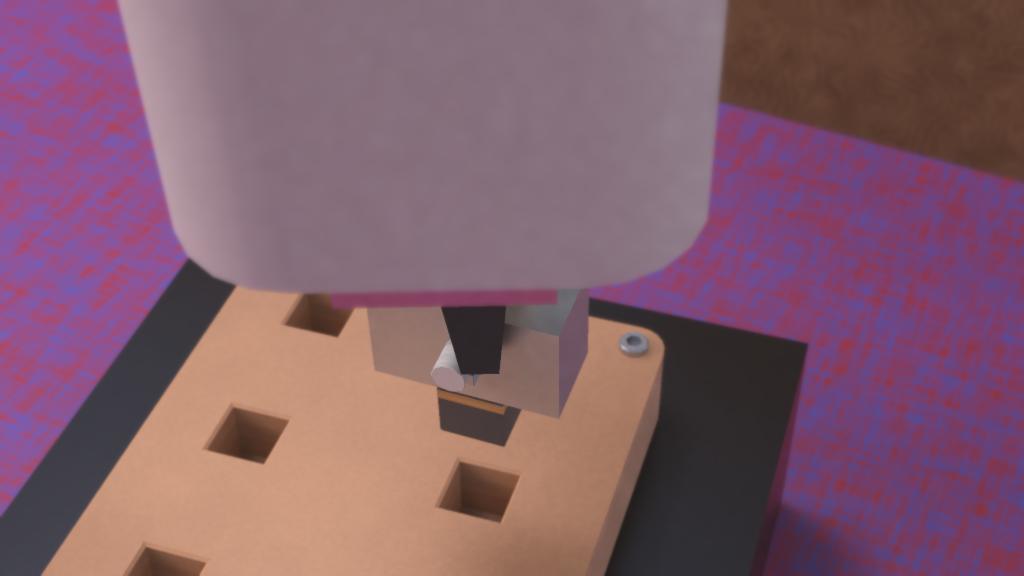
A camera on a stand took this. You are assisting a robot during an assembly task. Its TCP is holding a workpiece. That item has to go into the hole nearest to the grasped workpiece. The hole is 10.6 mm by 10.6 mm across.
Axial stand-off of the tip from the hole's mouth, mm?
25.7 mm

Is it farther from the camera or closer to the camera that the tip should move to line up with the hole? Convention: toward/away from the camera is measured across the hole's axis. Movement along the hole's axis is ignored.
Farther

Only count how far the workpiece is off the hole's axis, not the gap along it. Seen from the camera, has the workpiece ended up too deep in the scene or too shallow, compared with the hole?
Too shallow

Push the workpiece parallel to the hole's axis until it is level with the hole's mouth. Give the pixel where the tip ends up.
[486, 526]

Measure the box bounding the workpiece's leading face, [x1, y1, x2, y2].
[442, 383, 525, 446]

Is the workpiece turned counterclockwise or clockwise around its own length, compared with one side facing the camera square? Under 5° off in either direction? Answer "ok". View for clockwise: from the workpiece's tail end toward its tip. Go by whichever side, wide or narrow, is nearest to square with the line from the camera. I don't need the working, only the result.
Clockwise

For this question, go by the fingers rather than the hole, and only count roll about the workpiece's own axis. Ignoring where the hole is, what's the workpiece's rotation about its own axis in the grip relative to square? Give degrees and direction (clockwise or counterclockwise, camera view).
20° clockwise

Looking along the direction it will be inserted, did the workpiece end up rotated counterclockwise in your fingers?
No

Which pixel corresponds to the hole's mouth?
[479, 489]

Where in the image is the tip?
[484, 414]

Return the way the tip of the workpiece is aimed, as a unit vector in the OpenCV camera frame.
[0.02, 0.70, 0.72]

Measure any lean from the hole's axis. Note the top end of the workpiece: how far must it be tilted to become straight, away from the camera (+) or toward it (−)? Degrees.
4°

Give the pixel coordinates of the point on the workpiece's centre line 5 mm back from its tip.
[483, 393]

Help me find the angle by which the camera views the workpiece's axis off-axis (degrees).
40°

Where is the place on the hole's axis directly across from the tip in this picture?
[477, 377]

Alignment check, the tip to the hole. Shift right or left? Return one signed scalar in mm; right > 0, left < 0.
-1.0

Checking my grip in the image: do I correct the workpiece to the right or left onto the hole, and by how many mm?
Left, 1.0 mm
